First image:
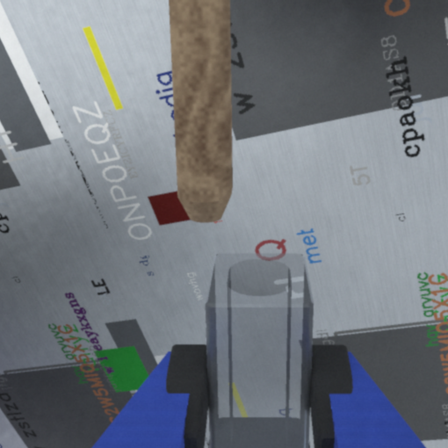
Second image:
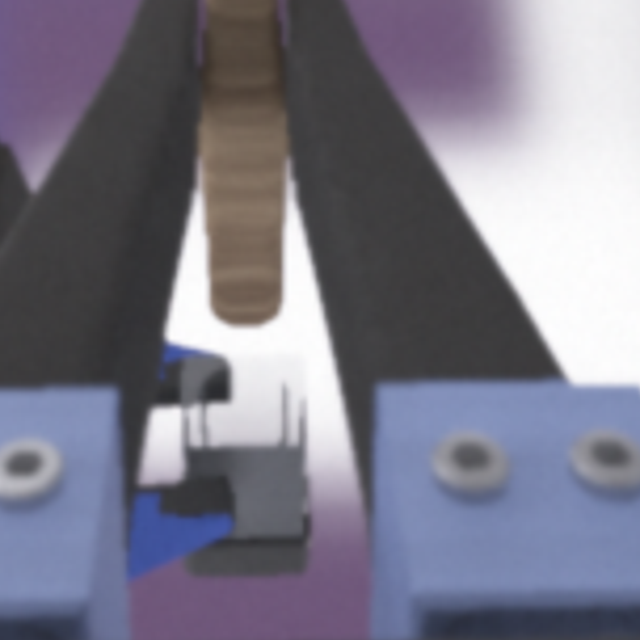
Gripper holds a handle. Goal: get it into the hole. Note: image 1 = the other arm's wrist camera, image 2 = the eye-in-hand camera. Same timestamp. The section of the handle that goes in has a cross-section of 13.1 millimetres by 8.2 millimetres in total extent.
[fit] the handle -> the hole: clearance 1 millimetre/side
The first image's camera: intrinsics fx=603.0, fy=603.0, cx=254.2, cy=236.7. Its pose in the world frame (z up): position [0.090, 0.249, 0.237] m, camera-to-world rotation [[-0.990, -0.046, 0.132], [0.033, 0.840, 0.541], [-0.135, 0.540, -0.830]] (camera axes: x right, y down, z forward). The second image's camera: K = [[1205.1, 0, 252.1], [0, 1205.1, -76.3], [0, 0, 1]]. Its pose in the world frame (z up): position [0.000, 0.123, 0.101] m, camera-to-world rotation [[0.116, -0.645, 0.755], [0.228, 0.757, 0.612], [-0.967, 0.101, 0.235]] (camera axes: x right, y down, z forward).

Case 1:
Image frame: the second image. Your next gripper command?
Move the handle 8.4 mm nearer to the camera. Then slide it straight in.
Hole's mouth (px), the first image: (259, 276)
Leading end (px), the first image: (206, 214)
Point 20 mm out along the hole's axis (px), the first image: (259, 156)
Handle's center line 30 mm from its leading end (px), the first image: (200, 14)
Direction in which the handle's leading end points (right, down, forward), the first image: [0.00, 0.94, 0.34]
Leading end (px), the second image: (246, 317)
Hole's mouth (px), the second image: (243, 396)
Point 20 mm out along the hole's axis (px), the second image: (242, 332)
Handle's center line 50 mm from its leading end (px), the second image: (243, 124)
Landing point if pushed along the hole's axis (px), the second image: (246, 350)
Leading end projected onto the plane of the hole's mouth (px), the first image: (208, 274)
